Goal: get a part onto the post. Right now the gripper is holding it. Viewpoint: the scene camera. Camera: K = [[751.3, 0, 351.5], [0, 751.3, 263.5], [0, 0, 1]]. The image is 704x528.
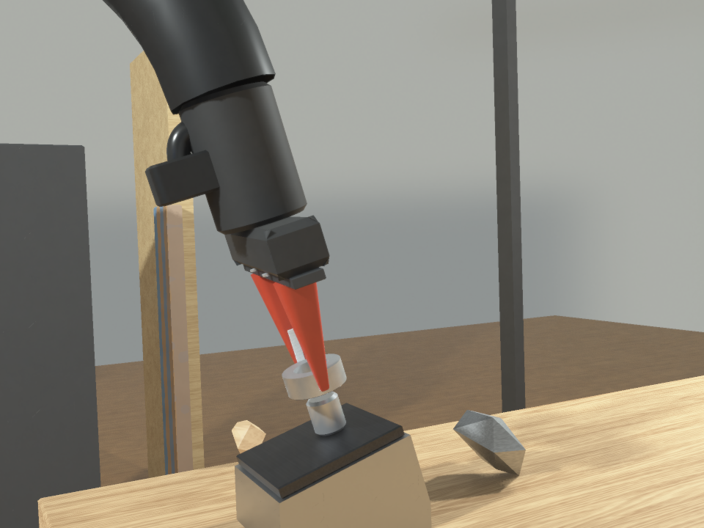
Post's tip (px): (320, 396)
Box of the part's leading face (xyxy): [288, 374, 346, 400]
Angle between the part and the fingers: 0.0 deg
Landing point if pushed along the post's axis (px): (323, 404)
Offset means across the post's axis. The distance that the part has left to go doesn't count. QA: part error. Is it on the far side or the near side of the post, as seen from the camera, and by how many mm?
Near side, 15.5 mm
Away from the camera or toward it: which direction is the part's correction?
Away from the camera.
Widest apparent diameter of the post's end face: 27 px
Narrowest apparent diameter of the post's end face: 9 px
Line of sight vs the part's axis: 72.2 deg
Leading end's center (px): (317, 386)
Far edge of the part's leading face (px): (314, 378)
